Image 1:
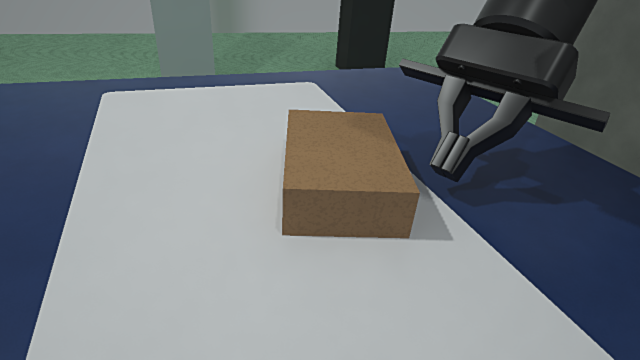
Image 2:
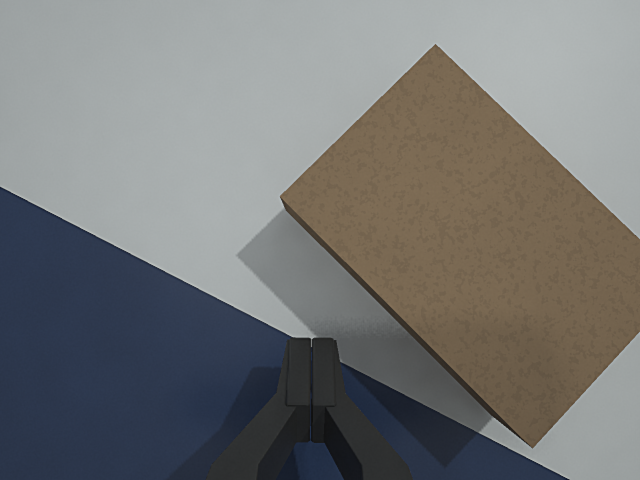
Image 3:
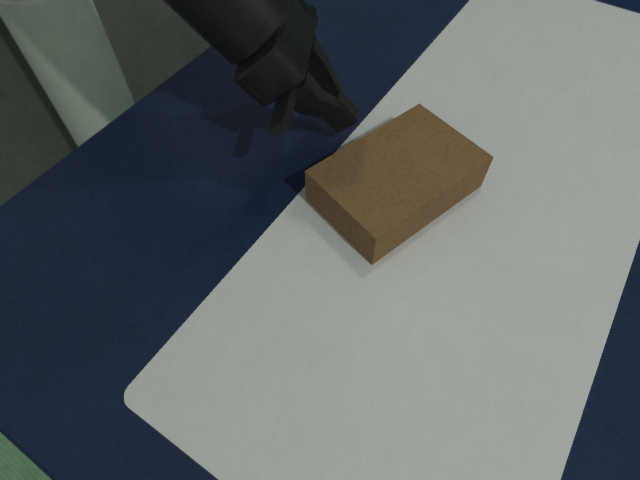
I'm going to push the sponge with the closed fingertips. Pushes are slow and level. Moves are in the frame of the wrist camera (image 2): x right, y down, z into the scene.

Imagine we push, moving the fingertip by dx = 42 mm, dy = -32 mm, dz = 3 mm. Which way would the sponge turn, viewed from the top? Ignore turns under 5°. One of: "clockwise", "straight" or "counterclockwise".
straight

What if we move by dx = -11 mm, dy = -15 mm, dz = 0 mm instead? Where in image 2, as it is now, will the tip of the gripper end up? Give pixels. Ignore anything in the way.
[277, 310]
